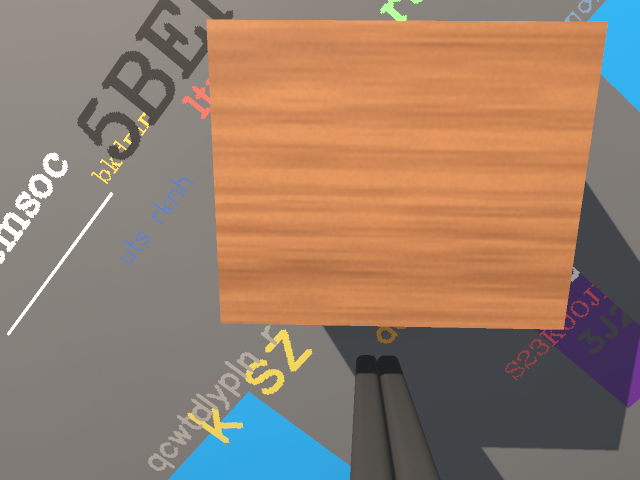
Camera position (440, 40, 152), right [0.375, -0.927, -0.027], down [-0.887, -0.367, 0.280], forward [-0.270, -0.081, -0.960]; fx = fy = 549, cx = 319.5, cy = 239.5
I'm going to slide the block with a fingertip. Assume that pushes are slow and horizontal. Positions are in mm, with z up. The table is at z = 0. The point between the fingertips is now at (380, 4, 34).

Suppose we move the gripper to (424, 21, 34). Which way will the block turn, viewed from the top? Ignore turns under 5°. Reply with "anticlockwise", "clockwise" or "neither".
neither
